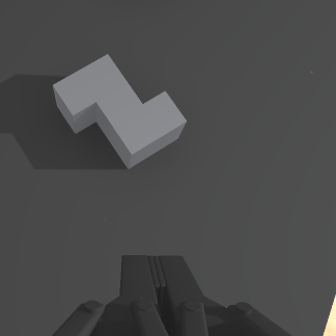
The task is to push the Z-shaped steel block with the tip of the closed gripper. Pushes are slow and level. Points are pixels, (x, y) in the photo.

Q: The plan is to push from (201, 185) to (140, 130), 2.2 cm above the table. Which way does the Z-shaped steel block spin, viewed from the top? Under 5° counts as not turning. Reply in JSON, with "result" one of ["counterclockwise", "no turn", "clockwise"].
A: {"result": "no turn"}
